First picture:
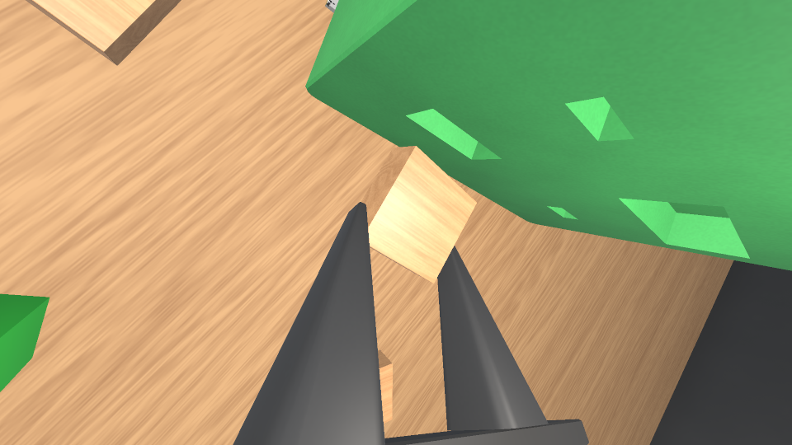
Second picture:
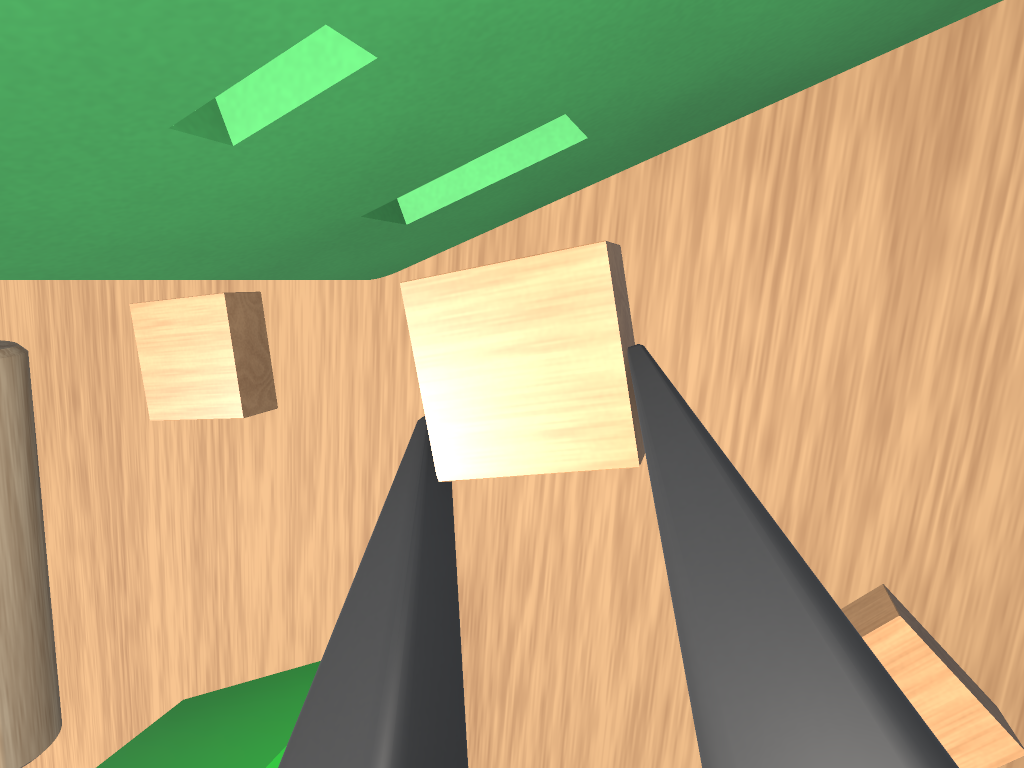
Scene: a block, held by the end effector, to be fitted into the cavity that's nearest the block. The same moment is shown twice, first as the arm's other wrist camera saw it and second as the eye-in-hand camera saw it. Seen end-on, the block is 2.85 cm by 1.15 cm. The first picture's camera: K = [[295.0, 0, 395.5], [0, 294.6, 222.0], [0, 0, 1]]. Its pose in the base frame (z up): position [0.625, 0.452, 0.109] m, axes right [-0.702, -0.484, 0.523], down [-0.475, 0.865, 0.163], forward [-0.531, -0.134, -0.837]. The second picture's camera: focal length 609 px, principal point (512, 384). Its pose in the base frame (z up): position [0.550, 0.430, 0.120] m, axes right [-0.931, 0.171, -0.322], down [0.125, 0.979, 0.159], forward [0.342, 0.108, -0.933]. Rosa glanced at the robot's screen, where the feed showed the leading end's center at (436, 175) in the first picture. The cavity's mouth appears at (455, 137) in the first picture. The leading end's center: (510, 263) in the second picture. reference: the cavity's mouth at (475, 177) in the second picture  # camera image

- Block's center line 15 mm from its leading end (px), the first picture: (412, 218)
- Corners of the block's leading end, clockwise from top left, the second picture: (399, 282), (605, 240), (620, 244), (436, 281)
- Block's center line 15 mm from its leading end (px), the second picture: (528, 370)
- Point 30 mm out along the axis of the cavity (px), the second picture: (550, 389)
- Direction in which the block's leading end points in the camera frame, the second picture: [-0.17, -0.98, -0.12]
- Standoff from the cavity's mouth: 12 mm
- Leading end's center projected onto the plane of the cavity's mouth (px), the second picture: (480, 179)
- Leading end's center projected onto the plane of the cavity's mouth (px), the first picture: (450, 138)
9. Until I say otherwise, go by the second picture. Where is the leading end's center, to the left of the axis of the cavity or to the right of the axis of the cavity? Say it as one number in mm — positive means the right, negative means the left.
1
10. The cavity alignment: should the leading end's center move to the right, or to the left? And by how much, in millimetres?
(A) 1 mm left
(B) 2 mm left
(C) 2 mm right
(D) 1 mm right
A
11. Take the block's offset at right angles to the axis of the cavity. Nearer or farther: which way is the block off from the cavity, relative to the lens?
Farther
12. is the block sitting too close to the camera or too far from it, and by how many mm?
too far from the camera, 2 mm
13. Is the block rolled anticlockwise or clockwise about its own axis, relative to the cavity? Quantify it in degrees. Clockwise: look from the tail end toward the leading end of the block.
0°
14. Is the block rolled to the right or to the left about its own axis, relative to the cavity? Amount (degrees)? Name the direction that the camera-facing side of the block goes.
0°
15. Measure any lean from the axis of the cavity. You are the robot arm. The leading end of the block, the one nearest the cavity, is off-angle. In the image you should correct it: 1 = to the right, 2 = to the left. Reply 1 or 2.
2
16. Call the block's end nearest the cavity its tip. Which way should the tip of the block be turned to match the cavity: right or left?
Left
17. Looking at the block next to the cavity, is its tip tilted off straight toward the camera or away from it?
Its tip is tilted off toward the camera.
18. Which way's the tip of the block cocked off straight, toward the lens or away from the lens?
Toward
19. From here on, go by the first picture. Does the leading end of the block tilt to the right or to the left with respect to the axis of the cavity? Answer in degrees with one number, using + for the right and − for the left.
9
